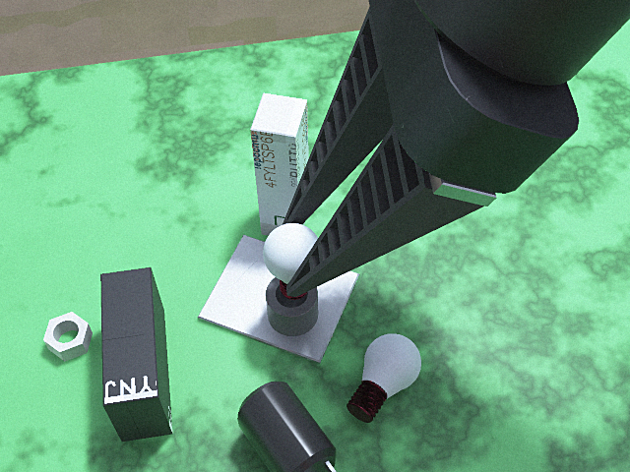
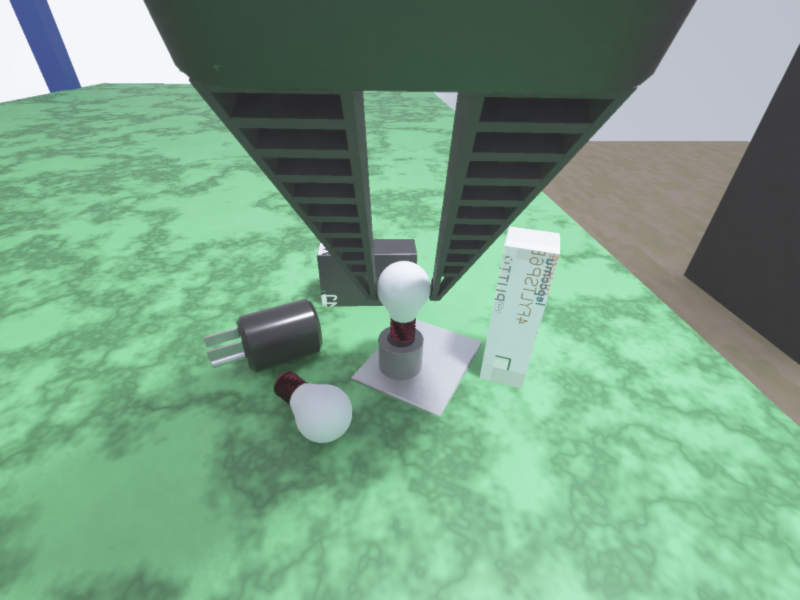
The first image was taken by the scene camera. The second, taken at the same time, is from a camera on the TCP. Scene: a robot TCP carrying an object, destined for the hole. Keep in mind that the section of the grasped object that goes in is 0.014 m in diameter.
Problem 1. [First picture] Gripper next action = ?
Move the object 2 mm left and 1 mm toward the camera. Then slide it straight in.
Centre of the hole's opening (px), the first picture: [291, 293]
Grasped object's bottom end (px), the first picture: [294, 287]
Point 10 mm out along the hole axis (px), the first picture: [291, 282]
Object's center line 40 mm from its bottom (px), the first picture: [291, 240]
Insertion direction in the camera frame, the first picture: [0.01, 0.58, 0.82]
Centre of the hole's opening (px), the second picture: [401, 338]
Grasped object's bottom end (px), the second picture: [402, 335]
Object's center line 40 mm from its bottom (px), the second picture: [404, 271]
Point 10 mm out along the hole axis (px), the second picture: [401, 323]
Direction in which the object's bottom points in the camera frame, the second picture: [-0.01, 0.82, 0.57]
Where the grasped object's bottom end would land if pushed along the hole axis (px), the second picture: [402, 340]
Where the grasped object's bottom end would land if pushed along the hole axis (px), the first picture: [294, 291]
